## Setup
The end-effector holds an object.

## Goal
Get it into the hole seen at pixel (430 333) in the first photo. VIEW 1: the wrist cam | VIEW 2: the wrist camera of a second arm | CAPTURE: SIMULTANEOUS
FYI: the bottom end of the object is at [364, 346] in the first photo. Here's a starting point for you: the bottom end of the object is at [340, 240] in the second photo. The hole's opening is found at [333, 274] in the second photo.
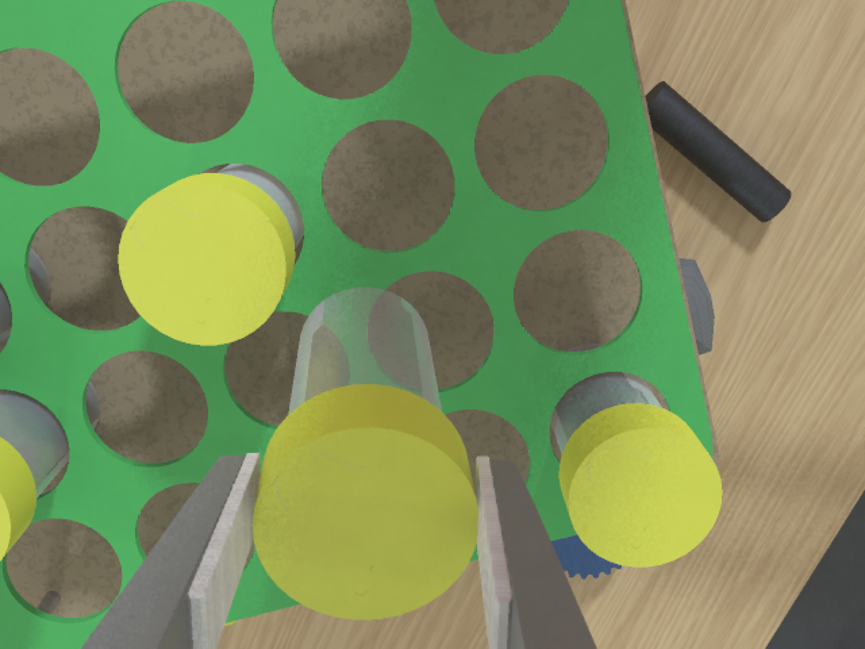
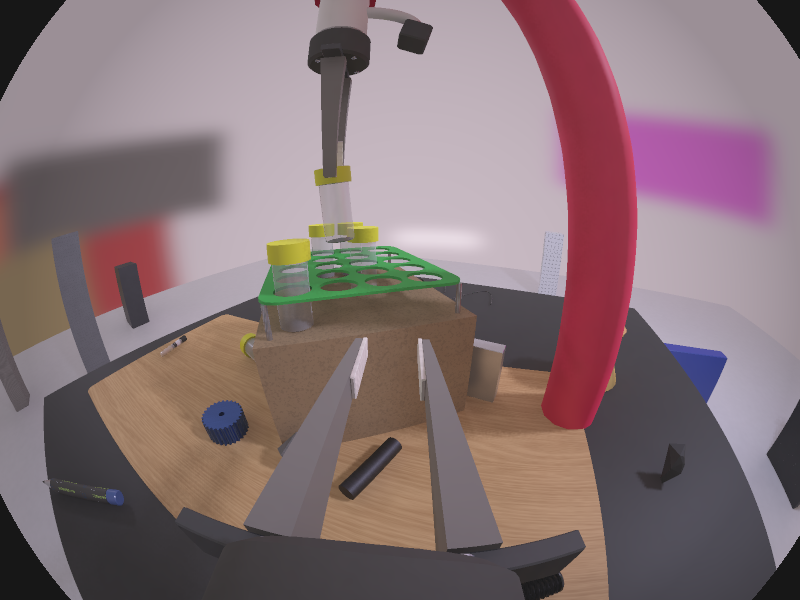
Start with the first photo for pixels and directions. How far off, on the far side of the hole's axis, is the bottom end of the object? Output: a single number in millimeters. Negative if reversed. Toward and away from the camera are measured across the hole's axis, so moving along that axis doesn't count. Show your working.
The first photo: tip at [364, 346], hole at [430, 333]
The second photo: tip at [340, 240], hole at [333, 274]
Let g be the gap along the axis, d the offset away from the first photo's camera, and s the offset to the right in the first photo
s ≈ -15.6 mm
In the first photo it looks 2.4 mm out along the axis: 0.3 g + 0.95 d + 0.1 s = 2.4
In the second photo it looks 32.9 mm out along the axis: 0.97 g + 0.06 d - 0.24 s = 32.9
Solving: g = 30.4 mm, d = -5.4 mm
Final answer: -5.4

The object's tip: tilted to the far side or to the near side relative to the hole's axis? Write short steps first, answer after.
If it were straight, the object would be seen about 18° from end-on
It's seen about 23° from end-on
Its tail end leans 23 - 18 = 5° to the far side, so its tip points to the near side
Final answer: Near side

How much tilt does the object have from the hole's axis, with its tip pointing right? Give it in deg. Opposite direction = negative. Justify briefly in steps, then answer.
Tip at [364, 346]
50 mm back along its center line: [366, 459]
If it were straight, that would be at [348, 436]
The difference has a component of 19.1 px right
At about 5.79 px/mm, that's 19.1 / 5.79 = 3.3 mm
Its tail end leans asin(3.3 / 50) = 4° that way, so its tip points left
Final answer: -4
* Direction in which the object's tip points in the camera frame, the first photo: [-0.07, -0.37, 0.93]
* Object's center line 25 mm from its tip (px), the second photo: [337, 215]
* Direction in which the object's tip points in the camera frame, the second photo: [0.07, 0.92, 0.39]
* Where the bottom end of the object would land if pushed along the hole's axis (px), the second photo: [341, 270]
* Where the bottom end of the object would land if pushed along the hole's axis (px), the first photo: [371, 309]

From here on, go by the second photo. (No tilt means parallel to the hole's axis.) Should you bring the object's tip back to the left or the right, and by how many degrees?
The left, 6°

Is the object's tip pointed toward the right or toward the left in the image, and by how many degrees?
Toward the right, 6°
